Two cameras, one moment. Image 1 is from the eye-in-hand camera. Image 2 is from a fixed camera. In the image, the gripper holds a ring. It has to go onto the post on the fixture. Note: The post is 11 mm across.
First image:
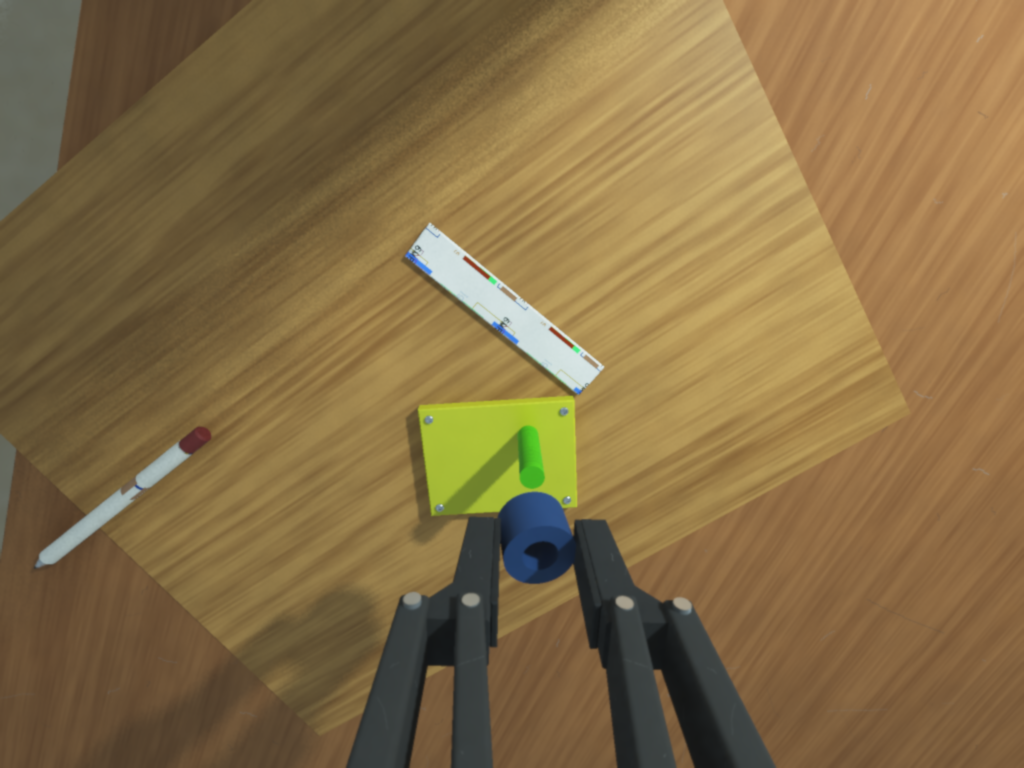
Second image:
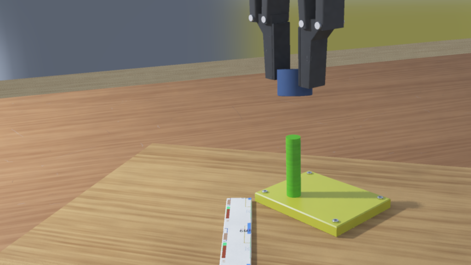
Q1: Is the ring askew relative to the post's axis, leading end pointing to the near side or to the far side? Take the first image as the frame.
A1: Near side

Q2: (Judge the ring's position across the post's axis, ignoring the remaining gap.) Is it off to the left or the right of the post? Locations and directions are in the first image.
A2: left

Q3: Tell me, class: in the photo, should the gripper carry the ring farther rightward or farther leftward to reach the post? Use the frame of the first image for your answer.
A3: It should carry it farther rightward.

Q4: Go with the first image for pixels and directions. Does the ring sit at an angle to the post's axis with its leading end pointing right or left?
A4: Left

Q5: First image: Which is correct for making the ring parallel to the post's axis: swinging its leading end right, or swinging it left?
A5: Right
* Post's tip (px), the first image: (532, 477)
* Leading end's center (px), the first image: (530, 519)
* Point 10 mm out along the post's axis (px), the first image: (533, 489)
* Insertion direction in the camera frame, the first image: [-0.01, -0.29, 0.96]
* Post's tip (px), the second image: (293, 136)
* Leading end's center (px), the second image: (294, 95)
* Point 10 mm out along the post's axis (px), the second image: (293, 124)
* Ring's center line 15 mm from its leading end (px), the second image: (294, 74)
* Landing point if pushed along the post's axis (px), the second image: (295, 137)
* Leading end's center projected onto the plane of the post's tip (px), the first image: (527, 477)

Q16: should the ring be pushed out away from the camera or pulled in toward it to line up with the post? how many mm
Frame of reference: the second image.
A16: pushed out away from the camera, 1.5 mm

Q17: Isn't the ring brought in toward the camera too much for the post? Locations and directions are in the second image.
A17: Yes
